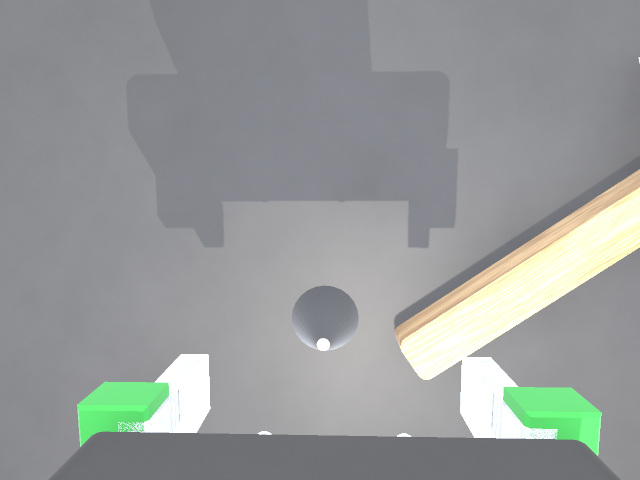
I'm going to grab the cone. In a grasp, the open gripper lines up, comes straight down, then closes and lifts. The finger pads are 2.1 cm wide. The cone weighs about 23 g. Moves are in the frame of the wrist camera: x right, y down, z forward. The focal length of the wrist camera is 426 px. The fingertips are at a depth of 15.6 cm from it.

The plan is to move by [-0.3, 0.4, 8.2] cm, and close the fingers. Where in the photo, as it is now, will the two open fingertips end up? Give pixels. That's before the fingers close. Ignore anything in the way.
[242, 339] and [406, 341]

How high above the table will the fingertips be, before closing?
3.1 cm

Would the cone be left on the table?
No.

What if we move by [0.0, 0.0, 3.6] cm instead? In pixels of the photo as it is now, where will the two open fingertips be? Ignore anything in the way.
[230, 355] and [434, 357]

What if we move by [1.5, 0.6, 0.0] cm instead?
[250, 398] and [502, 401]

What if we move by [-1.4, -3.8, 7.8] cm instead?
[220, 266] and [387, 266]

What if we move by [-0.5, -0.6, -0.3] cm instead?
[195, 367] and [450, 370]
